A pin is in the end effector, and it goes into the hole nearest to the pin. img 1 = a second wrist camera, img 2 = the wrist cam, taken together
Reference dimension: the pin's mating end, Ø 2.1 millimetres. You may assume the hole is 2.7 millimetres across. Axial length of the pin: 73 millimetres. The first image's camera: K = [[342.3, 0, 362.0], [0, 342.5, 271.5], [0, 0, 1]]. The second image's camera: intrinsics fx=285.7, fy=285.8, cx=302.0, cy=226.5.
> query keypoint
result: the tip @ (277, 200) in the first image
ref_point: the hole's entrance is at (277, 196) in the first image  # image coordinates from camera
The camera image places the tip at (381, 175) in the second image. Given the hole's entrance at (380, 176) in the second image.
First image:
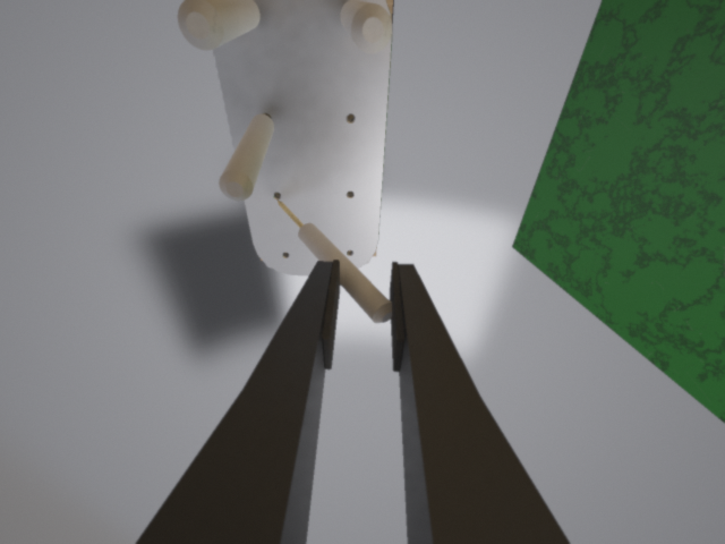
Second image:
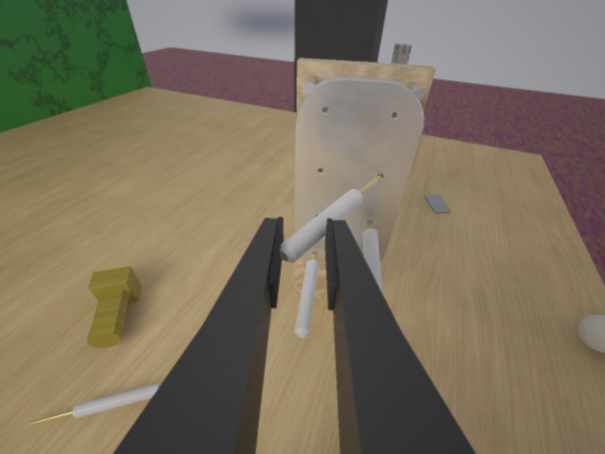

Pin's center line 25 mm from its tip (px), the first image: (306, 231)
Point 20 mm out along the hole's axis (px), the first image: (271, 221)
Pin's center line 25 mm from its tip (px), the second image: (356, 196)
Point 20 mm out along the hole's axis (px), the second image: (383, 199)
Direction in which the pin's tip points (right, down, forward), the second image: [0.60, -0.47, 0.64]
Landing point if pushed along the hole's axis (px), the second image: (380, 174)
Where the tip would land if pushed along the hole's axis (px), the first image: (277, 198)
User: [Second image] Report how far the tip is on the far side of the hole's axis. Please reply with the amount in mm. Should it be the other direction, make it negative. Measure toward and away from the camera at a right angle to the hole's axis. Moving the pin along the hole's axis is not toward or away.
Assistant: -1.2
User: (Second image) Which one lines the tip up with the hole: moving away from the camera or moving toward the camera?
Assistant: Away
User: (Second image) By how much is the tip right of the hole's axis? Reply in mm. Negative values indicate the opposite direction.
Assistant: 0.3
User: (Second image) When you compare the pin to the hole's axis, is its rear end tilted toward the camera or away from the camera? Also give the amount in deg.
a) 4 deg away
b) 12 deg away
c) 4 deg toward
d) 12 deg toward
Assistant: d
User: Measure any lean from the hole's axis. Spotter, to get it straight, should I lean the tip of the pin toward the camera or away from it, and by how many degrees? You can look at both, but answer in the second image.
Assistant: Toward the camera, 12°
